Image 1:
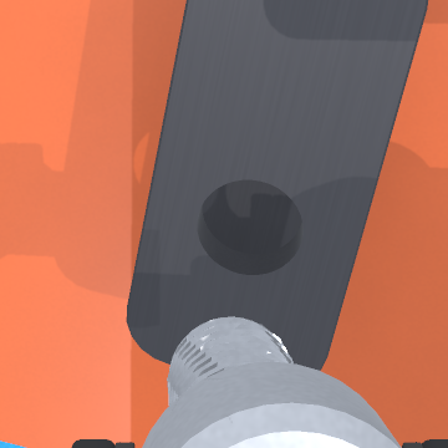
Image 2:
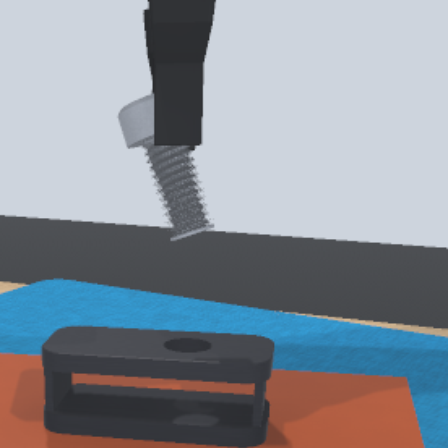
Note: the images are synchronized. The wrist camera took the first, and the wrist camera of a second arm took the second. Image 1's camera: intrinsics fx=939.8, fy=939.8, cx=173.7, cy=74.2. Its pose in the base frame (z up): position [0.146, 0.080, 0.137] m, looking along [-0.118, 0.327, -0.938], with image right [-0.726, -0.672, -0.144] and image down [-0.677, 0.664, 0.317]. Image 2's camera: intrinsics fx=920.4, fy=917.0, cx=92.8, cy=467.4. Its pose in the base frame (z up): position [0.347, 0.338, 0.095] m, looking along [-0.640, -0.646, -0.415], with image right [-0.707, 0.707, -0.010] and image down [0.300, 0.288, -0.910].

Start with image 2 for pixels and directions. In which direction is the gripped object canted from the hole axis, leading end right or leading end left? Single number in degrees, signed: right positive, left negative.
+19
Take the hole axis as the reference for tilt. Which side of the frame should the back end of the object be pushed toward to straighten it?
Right
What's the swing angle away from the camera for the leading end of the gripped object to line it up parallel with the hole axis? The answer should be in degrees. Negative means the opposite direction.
+10
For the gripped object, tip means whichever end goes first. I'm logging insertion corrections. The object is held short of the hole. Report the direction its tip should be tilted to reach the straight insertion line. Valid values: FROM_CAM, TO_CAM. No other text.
FROM_CAM
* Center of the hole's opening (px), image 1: [249, 228]
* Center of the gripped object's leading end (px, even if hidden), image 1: [229, 377]
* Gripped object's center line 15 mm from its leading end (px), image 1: [244, 422]
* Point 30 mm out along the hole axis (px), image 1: [234, 333]
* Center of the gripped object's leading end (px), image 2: [192, 234]
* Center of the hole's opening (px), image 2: [187, 345]
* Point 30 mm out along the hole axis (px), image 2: [190, 260]
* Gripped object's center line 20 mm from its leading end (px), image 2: [175, 175]
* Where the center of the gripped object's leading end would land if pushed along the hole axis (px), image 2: [188, 345]
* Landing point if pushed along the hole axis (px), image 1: [250, 230]
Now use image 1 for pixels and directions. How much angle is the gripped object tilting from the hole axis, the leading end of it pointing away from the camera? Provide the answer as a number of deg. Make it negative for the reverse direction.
+19
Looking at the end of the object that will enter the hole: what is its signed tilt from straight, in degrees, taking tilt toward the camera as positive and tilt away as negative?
-19°
